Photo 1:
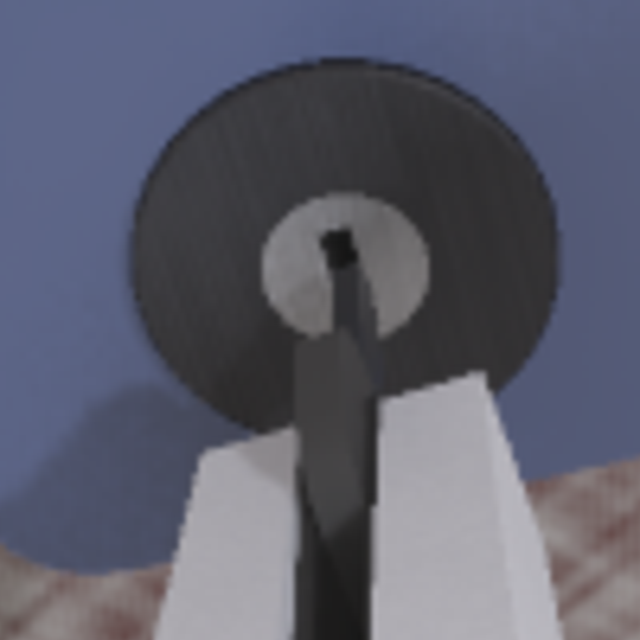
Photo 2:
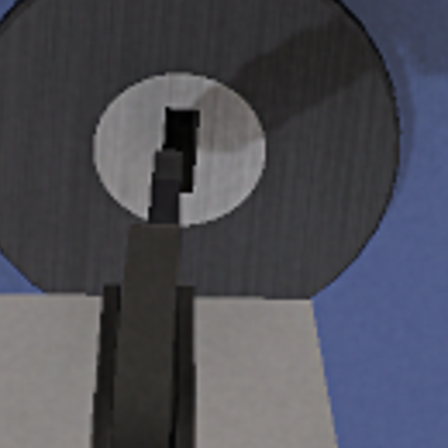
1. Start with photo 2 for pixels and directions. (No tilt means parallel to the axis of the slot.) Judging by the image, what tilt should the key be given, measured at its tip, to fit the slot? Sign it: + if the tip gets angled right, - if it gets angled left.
-2°
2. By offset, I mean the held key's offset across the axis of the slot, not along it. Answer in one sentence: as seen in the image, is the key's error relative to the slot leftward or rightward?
Its error is leftward.
